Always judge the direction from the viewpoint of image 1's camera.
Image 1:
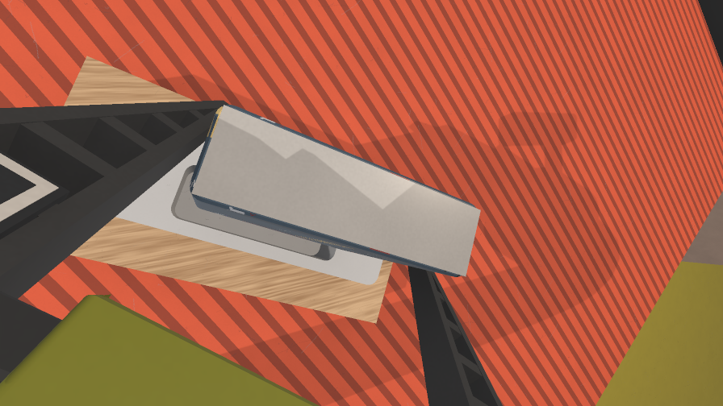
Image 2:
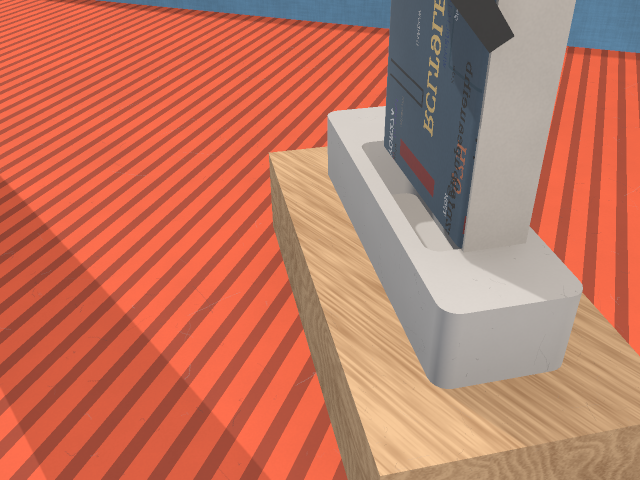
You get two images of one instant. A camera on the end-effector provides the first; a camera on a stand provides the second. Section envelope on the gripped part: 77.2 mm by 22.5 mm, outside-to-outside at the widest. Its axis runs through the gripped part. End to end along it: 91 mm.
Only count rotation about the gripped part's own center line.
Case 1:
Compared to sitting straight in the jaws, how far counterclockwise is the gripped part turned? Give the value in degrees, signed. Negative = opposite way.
18

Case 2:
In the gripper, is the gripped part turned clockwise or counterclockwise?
Counterclockwise
